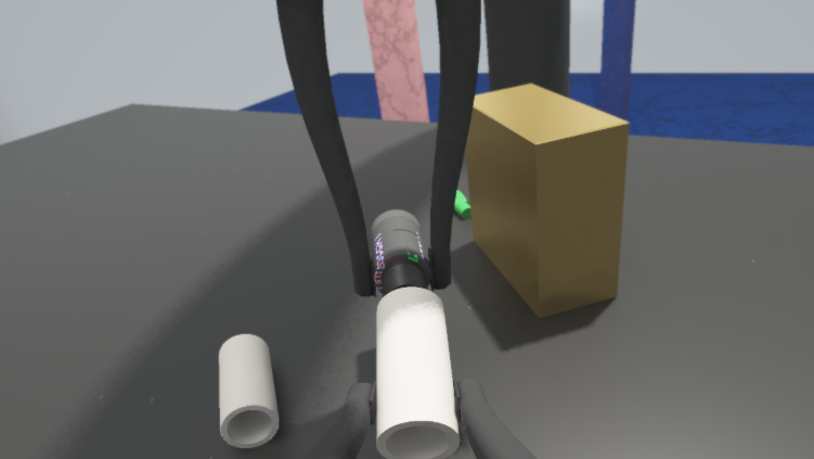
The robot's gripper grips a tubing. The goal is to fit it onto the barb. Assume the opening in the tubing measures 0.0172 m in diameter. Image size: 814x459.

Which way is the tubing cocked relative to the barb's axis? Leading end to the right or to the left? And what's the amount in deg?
4° right
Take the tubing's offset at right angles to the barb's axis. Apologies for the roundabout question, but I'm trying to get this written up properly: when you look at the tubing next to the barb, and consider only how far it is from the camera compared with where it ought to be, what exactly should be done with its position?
Move it farther from the camera
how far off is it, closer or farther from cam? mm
closer, 4.7 mm
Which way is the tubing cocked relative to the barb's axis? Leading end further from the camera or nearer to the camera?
nearer
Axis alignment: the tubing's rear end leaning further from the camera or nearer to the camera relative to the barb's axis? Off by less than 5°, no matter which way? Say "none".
further
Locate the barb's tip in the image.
x=406, y=299
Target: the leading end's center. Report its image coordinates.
x=410, y=310
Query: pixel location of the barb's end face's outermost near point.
x=404, y=284
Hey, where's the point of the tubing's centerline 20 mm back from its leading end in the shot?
x=413, y=358
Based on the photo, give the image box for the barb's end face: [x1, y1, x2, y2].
[388, 284, 424, 314]
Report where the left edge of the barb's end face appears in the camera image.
x=388, y=302
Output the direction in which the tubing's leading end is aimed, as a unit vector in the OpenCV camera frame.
[-0.04, -0.68, 0.73]
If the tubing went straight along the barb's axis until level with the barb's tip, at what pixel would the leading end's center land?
x=406, y=288
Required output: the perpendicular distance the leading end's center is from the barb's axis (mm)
4.7
